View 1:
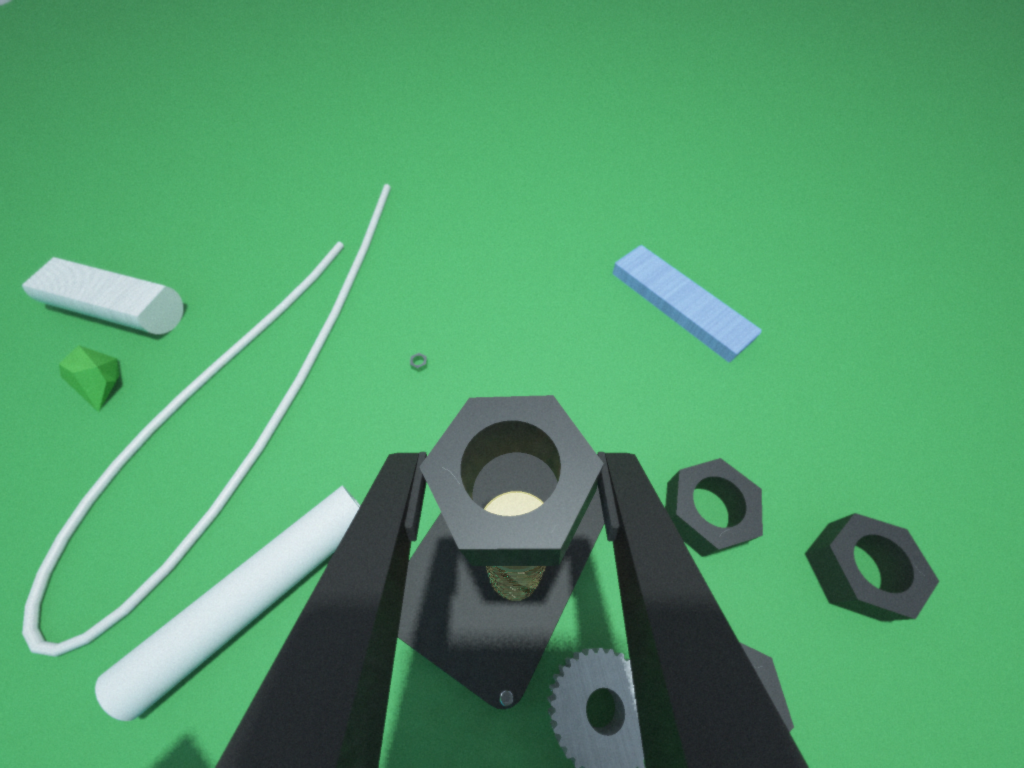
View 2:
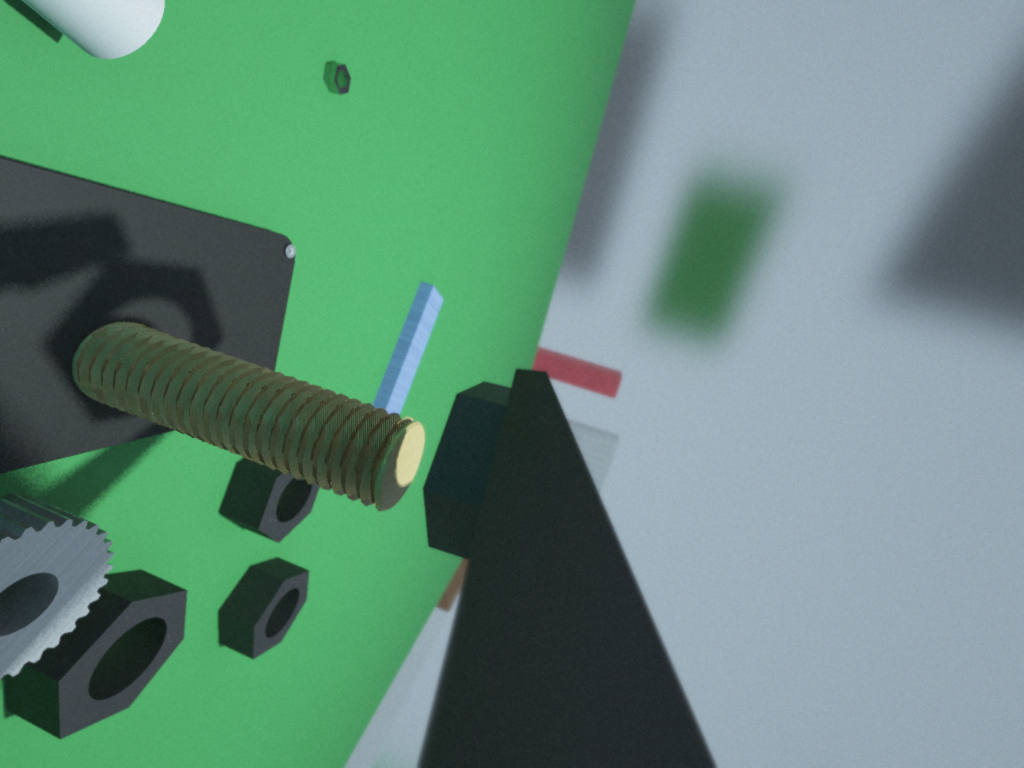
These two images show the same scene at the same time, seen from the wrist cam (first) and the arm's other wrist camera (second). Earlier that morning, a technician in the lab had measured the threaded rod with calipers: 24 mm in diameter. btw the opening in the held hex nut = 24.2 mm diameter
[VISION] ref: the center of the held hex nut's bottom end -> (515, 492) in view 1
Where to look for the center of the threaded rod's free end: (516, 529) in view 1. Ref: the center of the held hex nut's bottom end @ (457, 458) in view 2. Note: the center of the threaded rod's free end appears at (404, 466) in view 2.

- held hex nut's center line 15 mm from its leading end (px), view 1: (511, 473)
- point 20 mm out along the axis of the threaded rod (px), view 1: (517, 511)
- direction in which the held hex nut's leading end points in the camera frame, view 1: [0.07, 0.53, 0.85]
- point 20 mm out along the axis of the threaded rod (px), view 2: (479, 494)
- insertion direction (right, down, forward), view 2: [-0.94, -0.30, 0.16]
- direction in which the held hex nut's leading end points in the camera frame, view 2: [-0.96, -0.23, 0.18]
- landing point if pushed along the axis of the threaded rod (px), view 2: (418, 444)
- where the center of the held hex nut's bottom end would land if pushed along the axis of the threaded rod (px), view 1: (515, 503)

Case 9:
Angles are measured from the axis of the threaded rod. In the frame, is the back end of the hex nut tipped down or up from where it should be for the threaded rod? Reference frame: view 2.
up

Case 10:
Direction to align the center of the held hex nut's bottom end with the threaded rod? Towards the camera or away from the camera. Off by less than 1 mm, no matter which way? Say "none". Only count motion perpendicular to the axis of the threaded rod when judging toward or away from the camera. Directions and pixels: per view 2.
towards

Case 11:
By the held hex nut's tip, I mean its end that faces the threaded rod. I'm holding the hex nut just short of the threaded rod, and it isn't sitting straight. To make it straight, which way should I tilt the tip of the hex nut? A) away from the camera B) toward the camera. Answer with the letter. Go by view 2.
B

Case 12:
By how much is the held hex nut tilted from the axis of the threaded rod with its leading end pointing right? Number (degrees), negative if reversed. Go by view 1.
4.0

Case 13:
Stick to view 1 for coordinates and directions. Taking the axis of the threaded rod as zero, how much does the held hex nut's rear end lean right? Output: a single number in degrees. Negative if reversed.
-4.0
